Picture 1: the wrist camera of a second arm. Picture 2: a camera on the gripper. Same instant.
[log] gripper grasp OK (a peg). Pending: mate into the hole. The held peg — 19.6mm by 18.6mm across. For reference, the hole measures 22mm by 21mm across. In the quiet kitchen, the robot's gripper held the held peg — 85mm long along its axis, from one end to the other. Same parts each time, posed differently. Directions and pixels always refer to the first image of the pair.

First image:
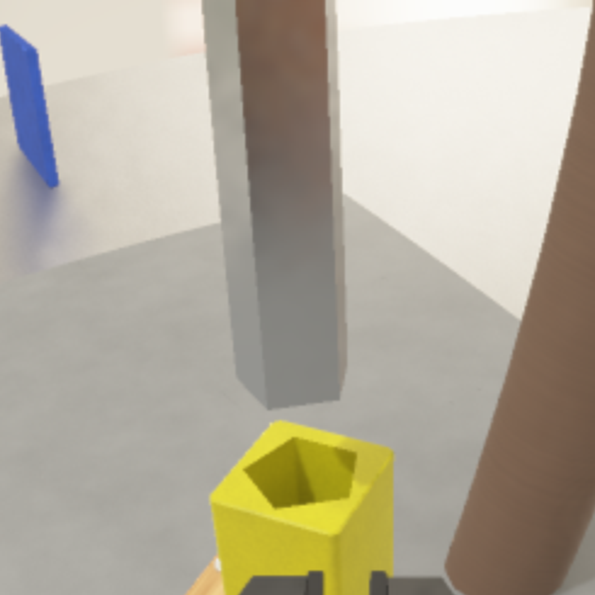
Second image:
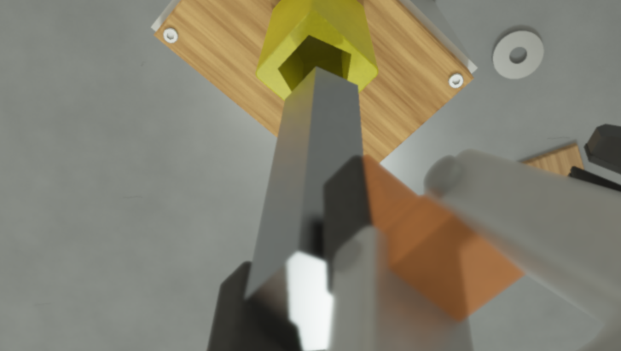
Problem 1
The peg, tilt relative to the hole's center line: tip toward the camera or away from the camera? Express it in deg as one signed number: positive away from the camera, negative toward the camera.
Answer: -1

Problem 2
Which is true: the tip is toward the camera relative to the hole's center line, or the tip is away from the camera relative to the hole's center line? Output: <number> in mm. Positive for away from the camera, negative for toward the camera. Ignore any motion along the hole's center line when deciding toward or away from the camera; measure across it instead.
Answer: -2.2

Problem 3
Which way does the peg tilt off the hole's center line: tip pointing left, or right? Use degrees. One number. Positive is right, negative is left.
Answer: 0

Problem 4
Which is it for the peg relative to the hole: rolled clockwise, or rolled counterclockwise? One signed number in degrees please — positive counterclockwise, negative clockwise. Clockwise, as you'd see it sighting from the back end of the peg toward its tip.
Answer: 0

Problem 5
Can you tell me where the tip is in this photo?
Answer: (295, 379)

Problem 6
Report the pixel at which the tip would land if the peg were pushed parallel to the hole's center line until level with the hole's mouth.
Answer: (302, 479)

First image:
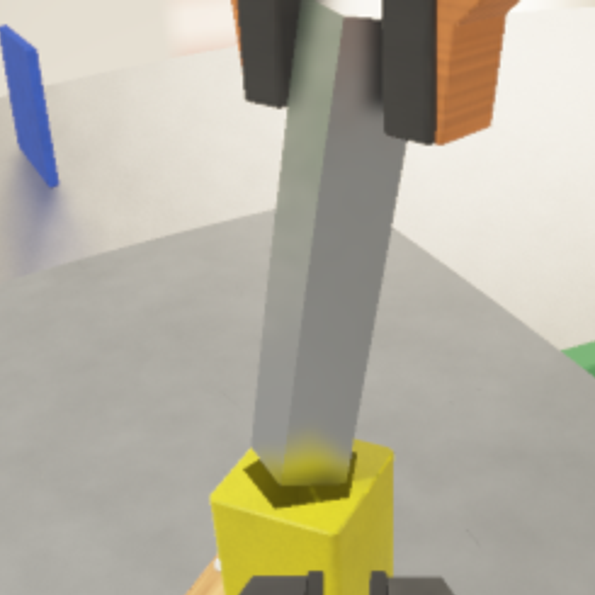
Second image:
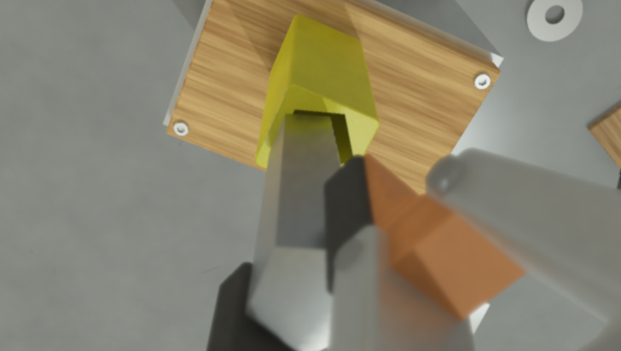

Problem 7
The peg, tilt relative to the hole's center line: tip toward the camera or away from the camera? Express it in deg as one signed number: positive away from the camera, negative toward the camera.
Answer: 2

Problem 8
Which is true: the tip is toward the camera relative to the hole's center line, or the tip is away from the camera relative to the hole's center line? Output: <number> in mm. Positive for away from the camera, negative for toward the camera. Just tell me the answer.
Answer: 2.9

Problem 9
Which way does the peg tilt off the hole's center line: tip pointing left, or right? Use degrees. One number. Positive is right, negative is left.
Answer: -9

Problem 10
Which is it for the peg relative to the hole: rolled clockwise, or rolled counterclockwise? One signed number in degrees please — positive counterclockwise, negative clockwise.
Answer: 1

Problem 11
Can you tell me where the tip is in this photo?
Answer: (305, 455)

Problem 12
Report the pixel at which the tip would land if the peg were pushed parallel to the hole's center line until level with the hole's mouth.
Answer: (305, 462)

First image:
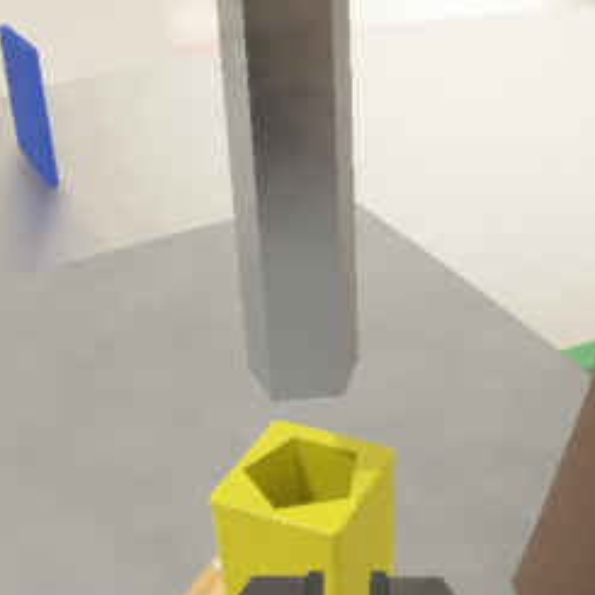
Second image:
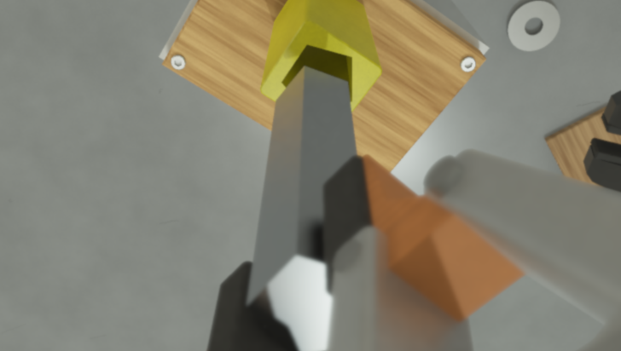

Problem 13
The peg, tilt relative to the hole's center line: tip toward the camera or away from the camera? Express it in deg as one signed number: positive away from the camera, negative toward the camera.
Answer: 0

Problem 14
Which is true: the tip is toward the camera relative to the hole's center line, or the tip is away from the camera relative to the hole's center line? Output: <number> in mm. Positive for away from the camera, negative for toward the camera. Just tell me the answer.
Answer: 1.9

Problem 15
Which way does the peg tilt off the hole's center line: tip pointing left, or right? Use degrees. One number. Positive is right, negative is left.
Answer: 0

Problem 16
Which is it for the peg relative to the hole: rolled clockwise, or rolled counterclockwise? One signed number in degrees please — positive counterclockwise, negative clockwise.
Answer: -5

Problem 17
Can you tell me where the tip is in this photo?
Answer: (304, 372)

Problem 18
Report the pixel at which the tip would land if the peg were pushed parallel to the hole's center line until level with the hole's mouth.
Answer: (310, 465)

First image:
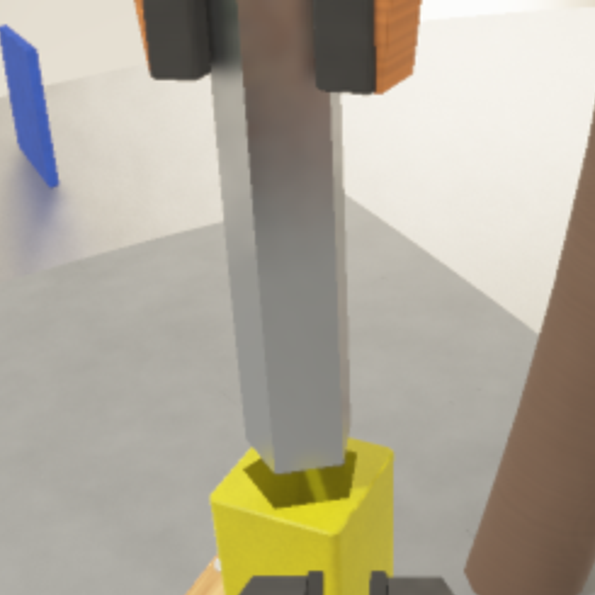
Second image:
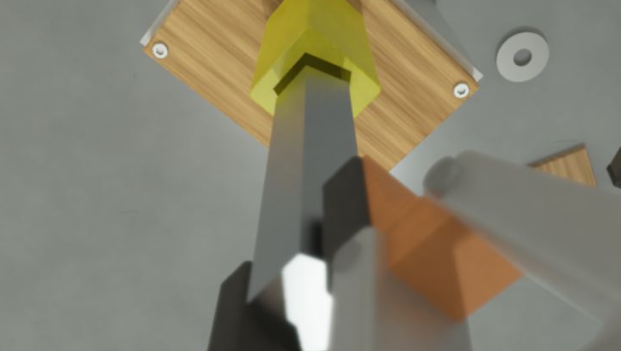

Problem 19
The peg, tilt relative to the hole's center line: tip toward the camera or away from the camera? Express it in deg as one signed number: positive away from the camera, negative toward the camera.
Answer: 0

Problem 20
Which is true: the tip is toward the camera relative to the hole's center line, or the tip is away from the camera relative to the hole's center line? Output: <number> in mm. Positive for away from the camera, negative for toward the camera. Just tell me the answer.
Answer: 0.0

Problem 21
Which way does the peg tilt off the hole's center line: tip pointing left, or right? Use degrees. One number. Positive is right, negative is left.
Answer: 0

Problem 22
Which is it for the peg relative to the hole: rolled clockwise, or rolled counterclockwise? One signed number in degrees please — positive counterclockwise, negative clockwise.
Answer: 0

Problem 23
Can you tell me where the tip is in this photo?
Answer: (301, 441)

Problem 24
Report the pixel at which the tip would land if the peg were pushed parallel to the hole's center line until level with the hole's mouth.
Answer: (303, 472)

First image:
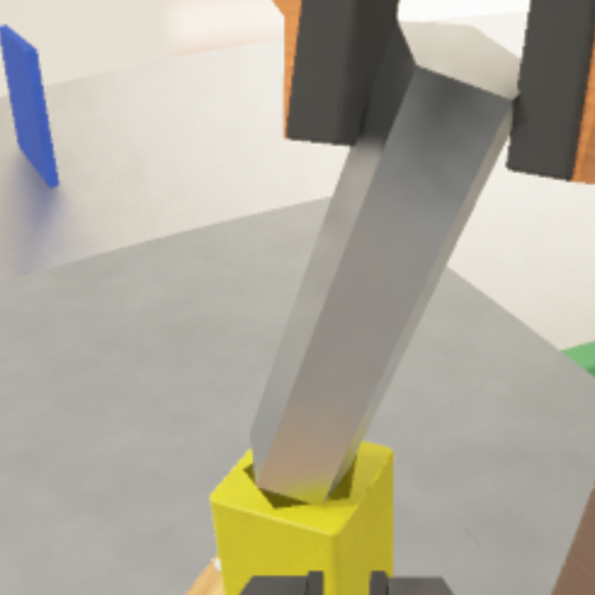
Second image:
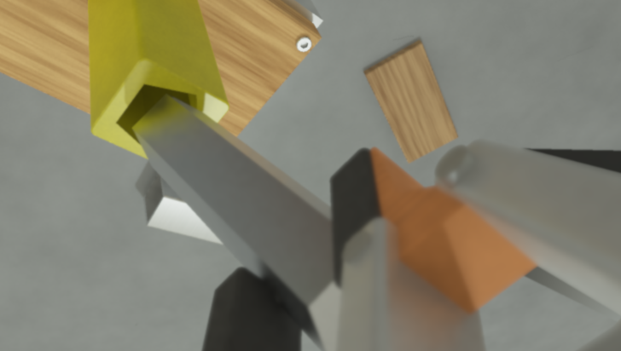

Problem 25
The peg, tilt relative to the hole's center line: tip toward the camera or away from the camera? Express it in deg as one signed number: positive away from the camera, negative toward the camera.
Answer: 14

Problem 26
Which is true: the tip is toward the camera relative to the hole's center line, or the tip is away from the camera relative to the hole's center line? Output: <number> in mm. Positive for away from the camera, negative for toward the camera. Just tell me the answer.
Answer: -2.0

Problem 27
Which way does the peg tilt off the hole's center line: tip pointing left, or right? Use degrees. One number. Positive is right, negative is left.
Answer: -17

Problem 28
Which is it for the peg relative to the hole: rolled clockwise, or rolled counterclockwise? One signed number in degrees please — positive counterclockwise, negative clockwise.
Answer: -19

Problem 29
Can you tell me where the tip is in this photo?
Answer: (297, 462)

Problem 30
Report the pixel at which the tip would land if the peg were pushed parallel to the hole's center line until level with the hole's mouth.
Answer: (298, 479)

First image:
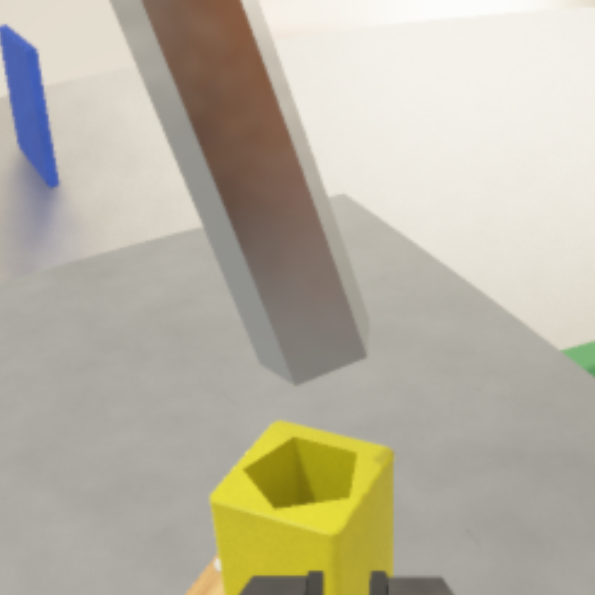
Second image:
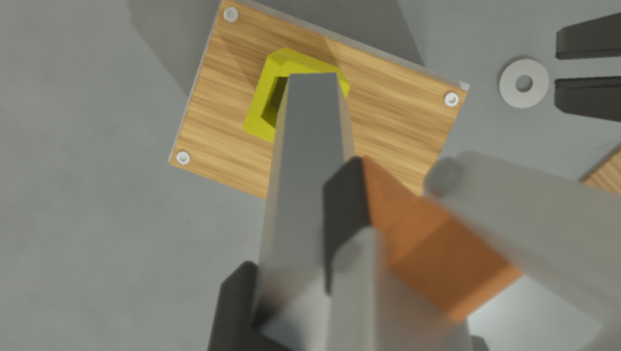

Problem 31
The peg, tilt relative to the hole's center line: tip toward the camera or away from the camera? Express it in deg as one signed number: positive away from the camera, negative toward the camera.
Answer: -2

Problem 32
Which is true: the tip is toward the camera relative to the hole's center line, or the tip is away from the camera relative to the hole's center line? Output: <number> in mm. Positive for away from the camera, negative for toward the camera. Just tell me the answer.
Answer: -6.3

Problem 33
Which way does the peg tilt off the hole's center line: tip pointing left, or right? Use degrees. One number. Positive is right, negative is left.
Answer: 15

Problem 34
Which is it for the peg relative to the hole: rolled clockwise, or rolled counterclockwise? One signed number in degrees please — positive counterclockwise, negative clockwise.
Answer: 4

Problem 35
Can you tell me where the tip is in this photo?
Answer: (319, 349)

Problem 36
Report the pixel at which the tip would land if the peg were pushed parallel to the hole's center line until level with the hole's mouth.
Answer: (326, 492)
